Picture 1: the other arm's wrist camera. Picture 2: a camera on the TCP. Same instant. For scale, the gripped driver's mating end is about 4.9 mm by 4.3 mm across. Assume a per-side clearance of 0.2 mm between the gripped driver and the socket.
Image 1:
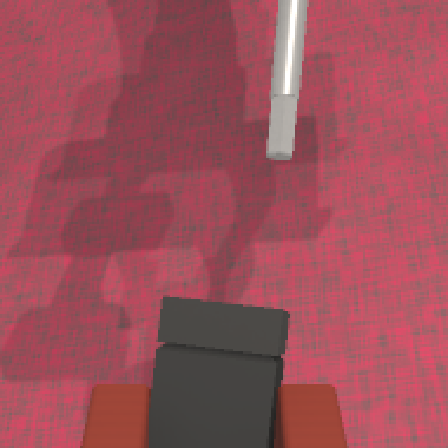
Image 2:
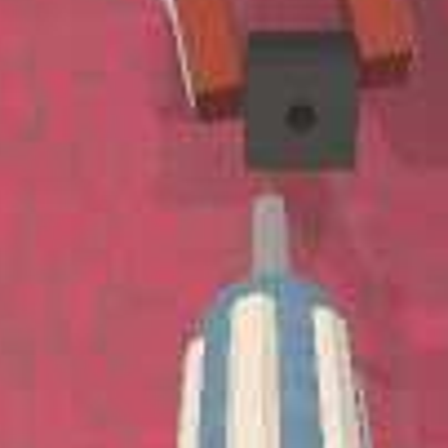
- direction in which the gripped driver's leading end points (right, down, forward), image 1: [-0.09, 0.99, -0.08]
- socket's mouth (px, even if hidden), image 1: (230, 304)
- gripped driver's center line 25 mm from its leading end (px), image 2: (271, 282)
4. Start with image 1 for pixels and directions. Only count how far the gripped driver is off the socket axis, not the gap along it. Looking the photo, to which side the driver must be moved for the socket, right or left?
Left
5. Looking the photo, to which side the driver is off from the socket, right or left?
Right
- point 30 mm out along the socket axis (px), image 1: (251, 119)
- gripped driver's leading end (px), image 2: (269, 207)
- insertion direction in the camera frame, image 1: [-0.12, 0.99, -0.02]
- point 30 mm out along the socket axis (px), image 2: (300, 176)
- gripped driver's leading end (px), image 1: (279, 157)
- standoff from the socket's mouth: 25.7 mm
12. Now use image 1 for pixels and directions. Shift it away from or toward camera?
Toward
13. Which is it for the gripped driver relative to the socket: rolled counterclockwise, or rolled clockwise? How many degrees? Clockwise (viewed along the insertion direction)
Can't tell exactly from this view: probably between 53 degrees clockwise and 18 degrees clockwise. A closer look or another angle would help.
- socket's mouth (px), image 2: (300, 117)
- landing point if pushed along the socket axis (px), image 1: (261, 309)
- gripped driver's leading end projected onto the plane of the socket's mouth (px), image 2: (273, 154)
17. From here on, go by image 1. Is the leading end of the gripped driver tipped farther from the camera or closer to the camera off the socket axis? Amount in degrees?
4 degrees closer
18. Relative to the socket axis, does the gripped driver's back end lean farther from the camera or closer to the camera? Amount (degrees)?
4 degrees farther
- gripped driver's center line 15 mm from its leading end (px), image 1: (286, 70)
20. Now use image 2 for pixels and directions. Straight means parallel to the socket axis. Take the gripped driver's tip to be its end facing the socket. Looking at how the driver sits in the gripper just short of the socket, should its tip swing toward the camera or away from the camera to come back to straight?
Its tip should swing 3° away from the camera.
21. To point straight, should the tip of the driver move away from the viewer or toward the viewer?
away
